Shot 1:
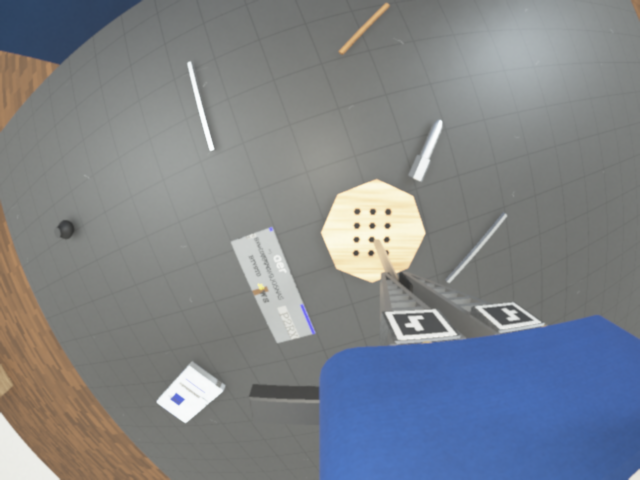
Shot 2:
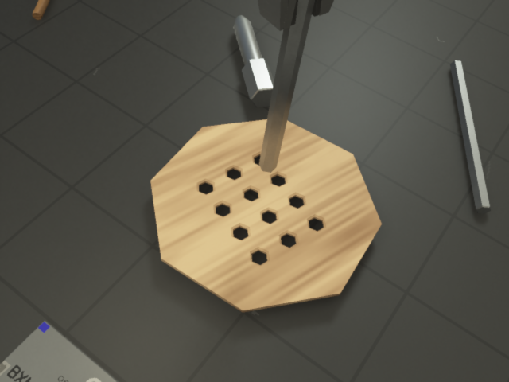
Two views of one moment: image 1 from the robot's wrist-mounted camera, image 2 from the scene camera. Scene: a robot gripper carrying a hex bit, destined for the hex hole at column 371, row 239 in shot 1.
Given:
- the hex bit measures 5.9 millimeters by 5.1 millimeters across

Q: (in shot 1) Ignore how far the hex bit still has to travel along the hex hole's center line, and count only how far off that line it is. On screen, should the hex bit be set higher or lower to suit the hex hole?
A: lower
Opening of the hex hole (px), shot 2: (269, 215)
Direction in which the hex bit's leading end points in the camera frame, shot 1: [0.03, -0.32, 0.95]
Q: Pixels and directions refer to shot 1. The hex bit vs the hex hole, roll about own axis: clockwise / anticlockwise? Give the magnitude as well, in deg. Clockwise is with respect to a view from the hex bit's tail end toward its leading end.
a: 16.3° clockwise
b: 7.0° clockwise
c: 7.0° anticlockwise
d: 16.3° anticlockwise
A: d
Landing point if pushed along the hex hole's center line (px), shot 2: (261, 206)
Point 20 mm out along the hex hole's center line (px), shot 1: (375, 246)
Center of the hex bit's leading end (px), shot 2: (267, 166)
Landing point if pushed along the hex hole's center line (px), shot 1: (371, 234)
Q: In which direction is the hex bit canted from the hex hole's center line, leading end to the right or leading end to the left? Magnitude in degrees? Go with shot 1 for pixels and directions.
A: 1.0° right
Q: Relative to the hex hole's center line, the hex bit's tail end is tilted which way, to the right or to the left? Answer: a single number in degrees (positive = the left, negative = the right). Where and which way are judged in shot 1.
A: +1.0
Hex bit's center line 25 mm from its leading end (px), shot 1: (382, 254)
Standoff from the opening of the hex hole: 24.3 mm
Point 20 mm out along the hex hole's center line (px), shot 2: (275, 183)
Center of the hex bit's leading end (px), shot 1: (377, 242)
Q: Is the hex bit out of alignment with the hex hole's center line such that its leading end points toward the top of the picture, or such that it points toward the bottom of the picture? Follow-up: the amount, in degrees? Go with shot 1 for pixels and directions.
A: 3.8° up
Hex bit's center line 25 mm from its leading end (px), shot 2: (277, 118)
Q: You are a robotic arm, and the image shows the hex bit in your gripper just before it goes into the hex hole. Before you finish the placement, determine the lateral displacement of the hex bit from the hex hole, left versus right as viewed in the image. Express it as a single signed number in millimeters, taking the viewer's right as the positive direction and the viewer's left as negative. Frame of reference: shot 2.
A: -3.4 mm
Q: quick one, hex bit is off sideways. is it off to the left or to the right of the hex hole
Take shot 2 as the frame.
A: to the left
